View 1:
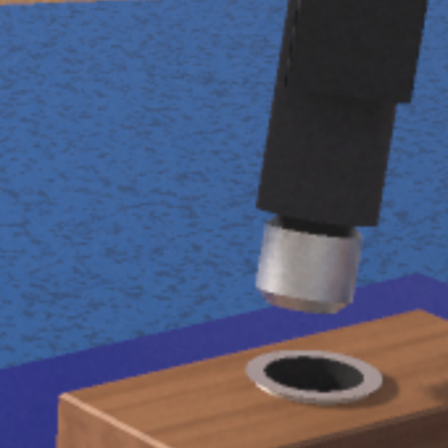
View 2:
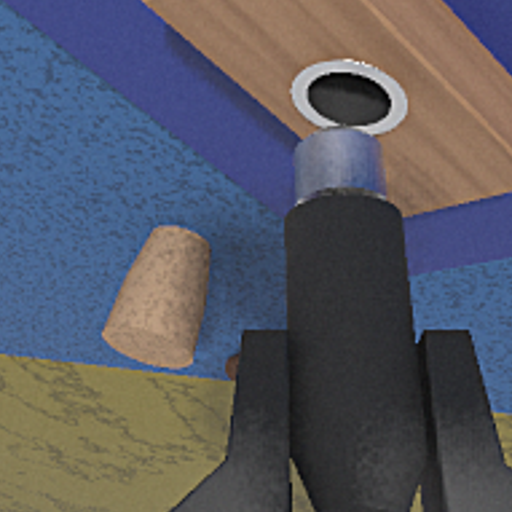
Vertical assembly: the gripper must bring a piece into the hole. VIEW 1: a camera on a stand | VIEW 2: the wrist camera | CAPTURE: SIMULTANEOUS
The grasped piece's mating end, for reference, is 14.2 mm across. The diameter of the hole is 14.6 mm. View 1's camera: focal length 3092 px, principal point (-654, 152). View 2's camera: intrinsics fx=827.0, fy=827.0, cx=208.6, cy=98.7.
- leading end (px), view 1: (301, 307)
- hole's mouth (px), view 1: (313, 374)
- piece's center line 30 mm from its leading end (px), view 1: (333, 111)
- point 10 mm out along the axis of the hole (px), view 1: (318, 312)
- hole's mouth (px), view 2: (348, 99)
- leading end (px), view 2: (337, 141)
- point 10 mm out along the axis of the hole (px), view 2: (338, 146)
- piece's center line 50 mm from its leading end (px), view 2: (359, 476)
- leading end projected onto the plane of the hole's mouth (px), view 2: (348, 90)
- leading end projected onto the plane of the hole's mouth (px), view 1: (297, 373)
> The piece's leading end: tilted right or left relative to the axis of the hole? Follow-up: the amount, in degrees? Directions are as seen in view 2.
left, 13°
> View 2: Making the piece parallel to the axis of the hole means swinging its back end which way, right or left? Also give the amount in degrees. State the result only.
left, 13°
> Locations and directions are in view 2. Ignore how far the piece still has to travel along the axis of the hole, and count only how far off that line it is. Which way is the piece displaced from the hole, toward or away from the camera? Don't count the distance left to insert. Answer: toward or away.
toward
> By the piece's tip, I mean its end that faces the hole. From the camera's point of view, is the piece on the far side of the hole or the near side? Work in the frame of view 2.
The near side
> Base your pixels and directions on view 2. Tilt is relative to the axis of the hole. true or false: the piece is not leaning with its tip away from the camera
true
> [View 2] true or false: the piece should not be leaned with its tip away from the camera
false
